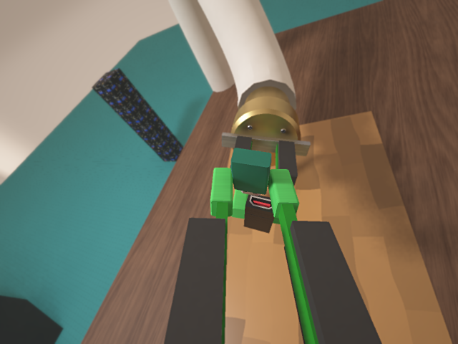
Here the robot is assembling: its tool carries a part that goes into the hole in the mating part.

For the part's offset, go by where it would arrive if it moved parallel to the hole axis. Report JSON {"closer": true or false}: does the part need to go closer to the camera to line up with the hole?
{"closer": true}
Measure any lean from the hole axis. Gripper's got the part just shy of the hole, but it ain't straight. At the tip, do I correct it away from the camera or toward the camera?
Toward
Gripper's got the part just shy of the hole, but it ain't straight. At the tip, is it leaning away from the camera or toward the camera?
Away
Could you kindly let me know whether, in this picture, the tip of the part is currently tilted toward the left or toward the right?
The tip is tilted toward the right.
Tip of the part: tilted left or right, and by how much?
Right by 1.8°
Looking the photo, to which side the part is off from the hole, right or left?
Left
